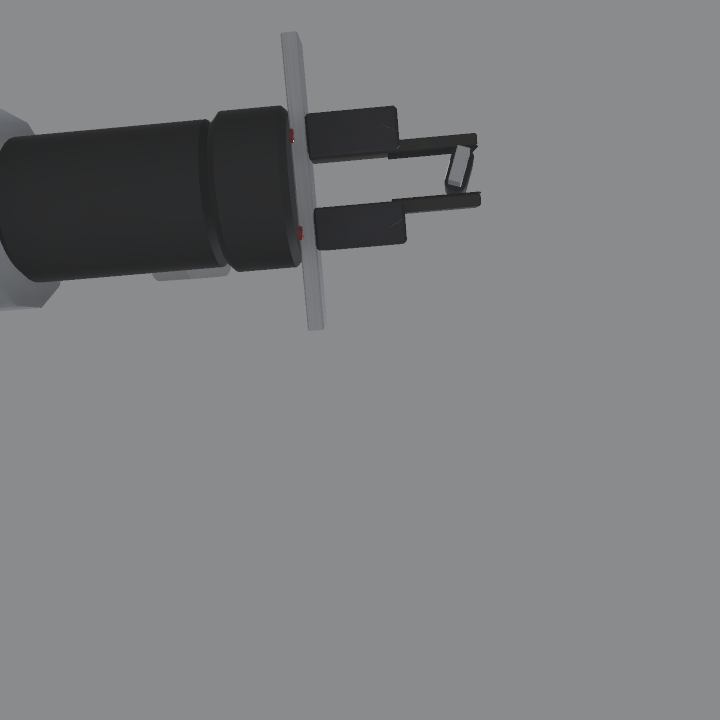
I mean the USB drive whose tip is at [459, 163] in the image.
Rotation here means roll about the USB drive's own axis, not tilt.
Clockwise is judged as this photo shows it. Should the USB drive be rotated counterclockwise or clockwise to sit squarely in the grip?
counterclockwise
